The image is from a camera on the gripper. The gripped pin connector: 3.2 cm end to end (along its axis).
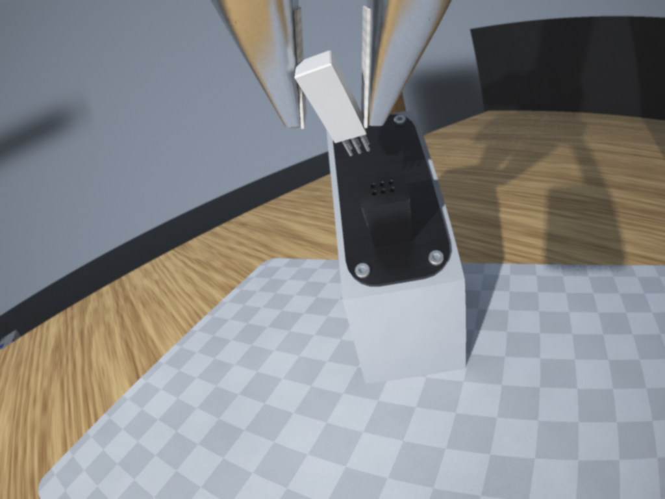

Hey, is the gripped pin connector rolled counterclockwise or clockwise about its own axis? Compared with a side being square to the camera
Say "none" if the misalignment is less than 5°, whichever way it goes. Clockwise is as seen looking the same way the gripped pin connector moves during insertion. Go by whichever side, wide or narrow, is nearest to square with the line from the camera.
Clockwise
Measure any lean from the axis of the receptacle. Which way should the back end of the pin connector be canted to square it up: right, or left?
It should be canted right.
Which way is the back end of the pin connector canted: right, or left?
It's canted left.
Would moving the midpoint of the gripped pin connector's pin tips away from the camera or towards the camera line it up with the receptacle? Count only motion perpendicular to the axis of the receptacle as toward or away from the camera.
Towards
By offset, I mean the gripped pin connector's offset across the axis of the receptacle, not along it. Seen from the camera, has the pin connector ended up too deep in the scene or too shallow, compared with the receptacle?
Too deep
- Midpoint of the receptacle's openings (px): (382, 187)
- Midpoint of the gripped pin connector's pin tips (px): (359, 149)
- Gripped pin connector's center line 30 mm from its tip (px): (315, 68)
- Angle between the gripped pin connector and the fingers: 29.5°
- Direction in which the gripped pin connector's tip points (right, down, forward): [0.38, 0.39, 0.84]
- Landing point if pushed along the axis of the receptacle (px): (362, 161)
